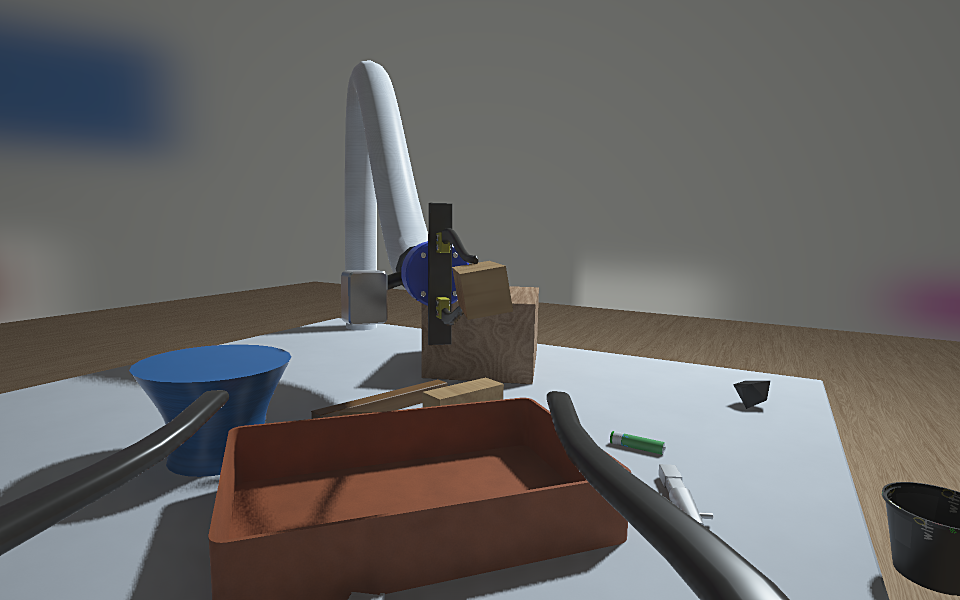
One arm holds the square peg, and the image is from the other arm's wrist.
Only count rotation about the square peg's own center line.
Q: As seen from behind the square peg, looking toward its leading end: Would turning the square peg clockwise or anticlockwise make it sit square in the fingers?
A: Anticlockwise
